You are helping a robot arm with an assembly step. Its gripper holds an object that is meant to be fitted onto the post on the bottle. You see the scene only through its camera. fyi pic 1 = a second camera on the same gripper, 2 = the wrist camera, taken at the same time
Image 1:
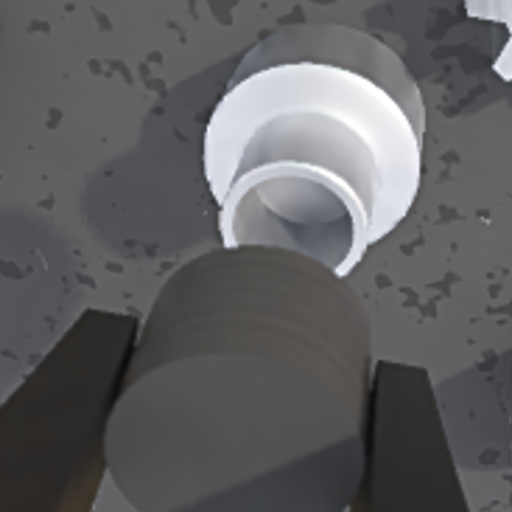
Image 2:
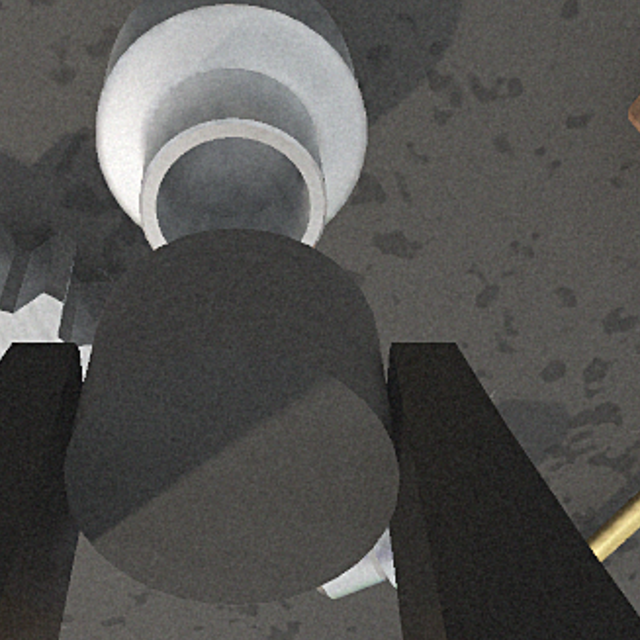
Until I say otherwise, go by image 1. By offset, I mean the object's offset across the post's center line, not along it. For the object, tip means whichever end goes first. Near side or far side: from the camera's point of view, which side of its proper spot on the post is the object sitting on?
Near side
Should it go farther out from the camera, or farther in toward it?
Farther out from the camera, 1.7 mm.
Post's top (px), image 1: (293, 229)
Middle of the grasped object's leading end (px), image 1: (261, 337)
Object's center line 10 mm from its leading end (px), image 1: (249, 393)
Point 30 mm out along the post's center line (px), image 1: (255, 363)
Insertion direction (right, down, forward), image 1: [0.04, -0.44, 0.90]
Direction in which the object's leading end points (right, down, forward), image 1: [0.00, -0.45, 0.89]
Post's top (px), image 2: (233, 209)
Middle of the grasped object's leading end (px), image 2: (237, 352)
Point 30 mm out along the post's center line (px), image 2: (236, 355)
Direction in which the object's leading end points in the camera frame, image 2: [0.00, -0.57, 0.82]
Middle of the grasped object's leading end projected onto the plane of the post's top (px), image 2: (234, 222)
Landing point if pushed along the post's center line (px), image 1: (294, 220)
